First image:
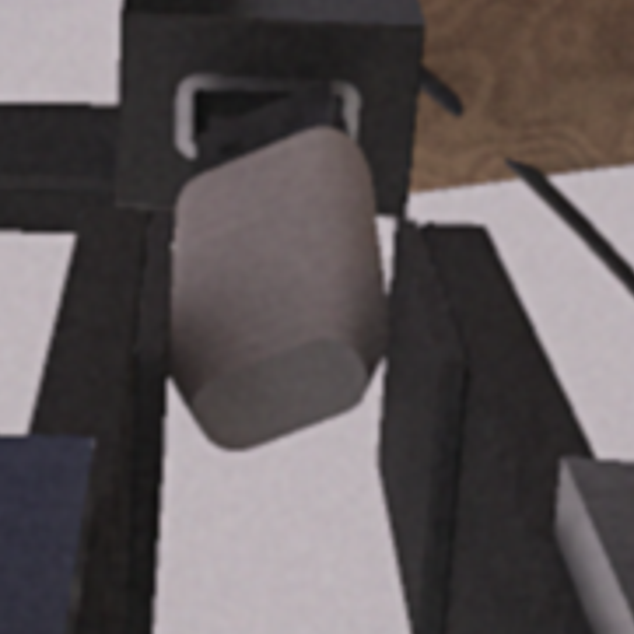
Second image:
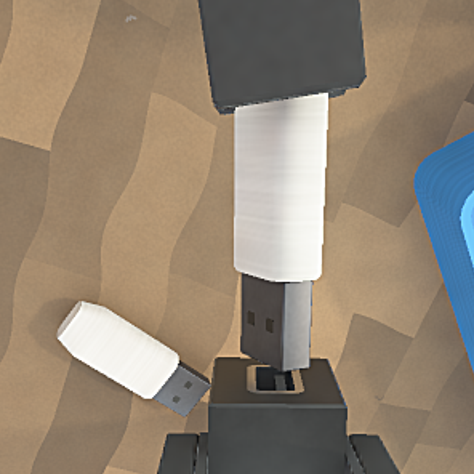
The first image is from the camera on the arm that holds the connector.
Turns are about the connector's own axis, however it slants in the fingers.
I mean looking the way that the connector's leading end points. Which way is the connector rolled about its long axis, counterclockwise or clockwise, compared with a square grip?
counterclockwise
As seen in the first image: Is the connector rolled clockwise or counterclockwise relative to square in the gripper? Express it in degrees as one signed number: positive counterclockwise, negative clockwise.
27.6
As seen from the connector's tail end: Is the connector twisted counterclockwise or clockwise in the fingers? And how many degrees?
counterclockwise, 27.6 degrees
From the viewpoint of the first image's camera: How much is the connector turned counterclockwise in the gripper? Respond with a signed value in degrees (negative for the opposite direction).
27.6
